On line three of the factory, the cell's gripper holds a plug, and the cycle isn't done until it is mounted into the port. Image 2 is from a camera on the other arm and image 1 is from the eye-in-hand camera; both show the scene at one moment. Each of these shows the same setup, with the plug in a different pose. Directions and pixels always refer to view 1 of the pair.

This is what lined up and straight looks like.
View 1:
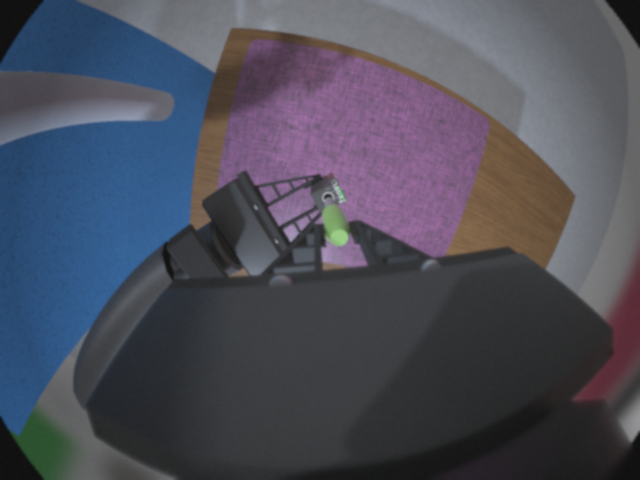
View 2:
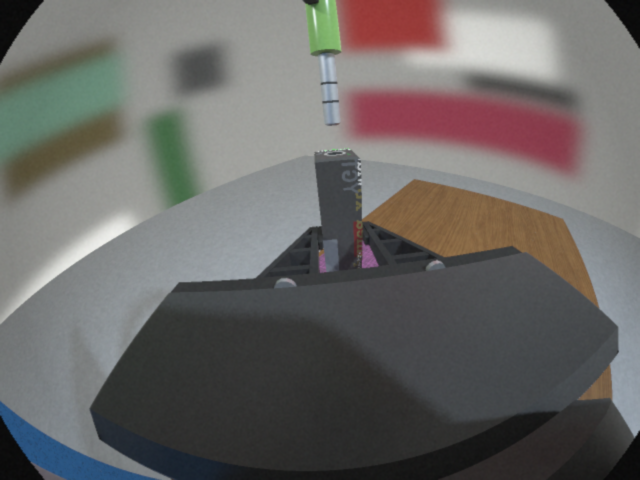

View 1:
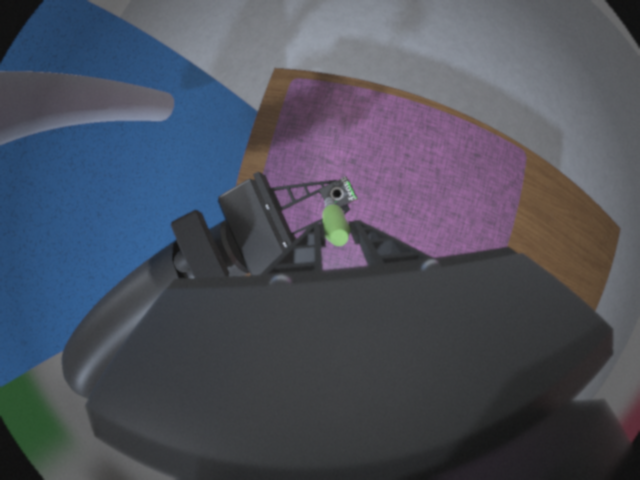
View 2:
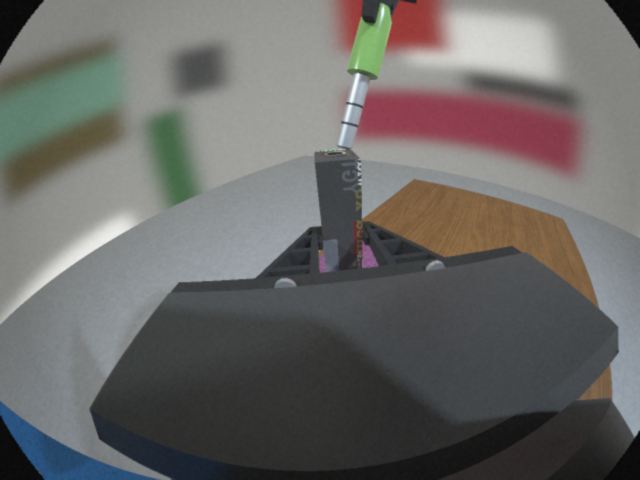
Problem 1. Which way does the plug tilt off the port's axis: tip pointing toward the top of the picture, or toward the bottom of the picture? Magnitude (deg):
up, 14.4°
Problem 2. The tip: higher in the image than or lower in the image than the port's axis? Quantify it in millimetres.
lower, 5.5 mm
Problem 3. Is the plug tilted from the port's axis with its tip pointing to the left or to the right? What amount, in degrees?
left, 11.9°
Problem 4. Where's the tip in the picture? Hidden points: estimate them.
(329, 201)

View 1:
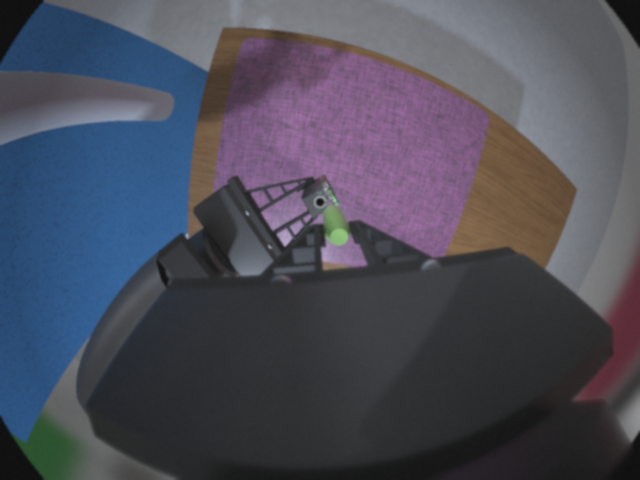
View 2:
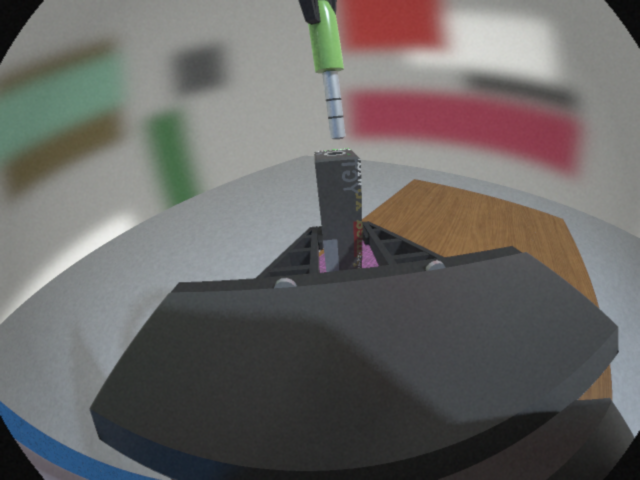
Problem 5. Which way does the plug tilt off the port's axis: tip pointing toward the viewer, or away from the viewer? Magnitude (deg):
away, 2.3°
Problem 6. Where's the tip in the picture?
(329, 203)
